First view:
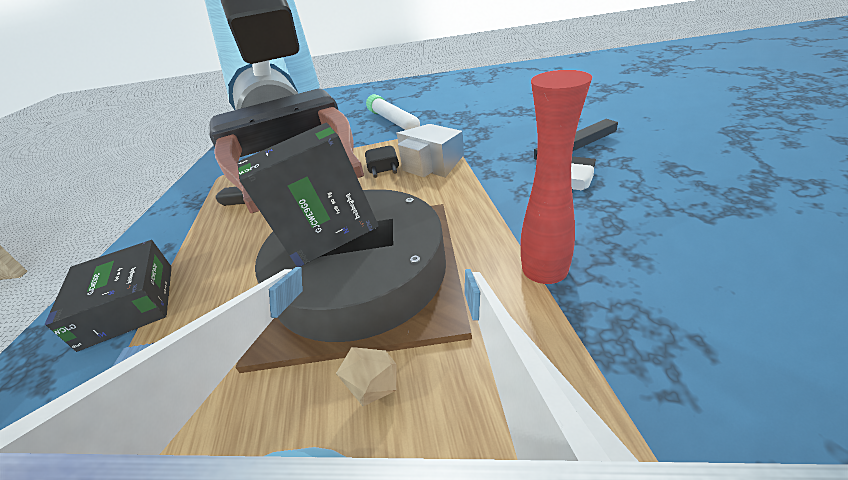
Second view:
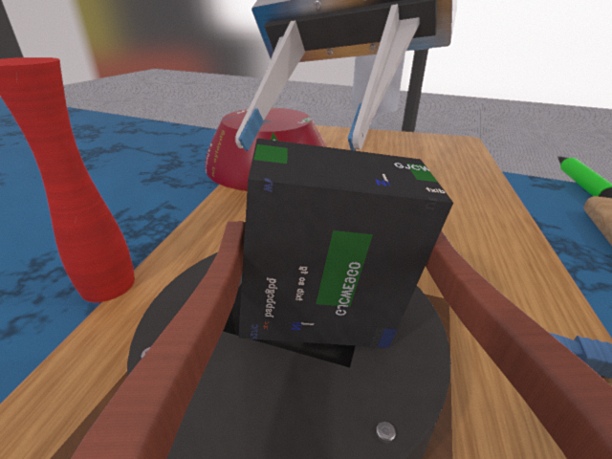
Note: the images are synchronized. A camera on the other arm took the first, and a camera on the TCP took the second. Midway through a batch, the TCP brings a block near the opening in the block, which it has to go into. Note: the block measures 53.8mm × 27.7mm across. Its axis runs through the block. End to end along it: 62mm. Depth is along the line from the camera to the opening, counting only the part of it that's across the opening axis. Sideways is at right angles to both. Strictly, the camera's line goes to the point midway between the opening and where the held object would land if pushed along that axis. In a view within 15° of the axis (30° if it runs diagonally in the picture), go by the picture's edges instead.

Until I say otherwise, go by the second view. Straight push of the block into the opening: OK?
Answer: No. Tilt the block's rear end 8° left and 2° to the far side, pivoting on its lower end. Twist it 21° clockwise, as seen from its rear end. Move the block 9 mm left and 2 mm to the far side. Then guide it straight in.

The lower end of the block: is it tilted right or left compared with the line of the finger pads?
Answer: left

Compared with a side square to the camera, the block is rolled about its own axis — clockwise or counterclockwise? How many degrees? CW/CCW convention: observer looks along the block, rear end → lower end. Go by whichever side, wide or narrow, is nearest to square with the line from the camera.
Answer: counterclockwise, 13°
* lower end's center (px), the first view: [334, 236]
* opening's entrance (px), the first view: [350, 238]
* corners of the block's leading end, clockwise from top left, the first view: [292, 245], [365, 208], [378, 226], [298, 267]
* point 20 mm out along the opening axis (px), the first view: [342, 212]
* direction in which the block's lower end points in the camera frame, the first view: [0.27, 0.74, 0.61]
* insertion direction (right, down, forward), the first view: [0.13, 0.78, 0.61]
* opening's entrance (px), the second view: [289, 318]
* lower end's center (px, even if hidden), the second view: [313, 313]
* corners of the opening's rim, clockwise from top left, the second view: [243, 280], [365, 309], [349, 367], [208, 327]
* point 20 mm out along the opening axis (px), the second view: [288, 279]
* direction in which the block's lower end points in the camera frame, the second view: [-0.15, 0.82, 0.56]
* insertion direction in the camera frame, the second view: [-0.01, 0.84, 0.54]
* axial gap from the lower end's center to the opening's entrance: 4 mm
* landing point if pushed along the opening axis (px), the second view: [313, 321]
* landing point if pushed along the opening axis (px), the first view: [336, 241]
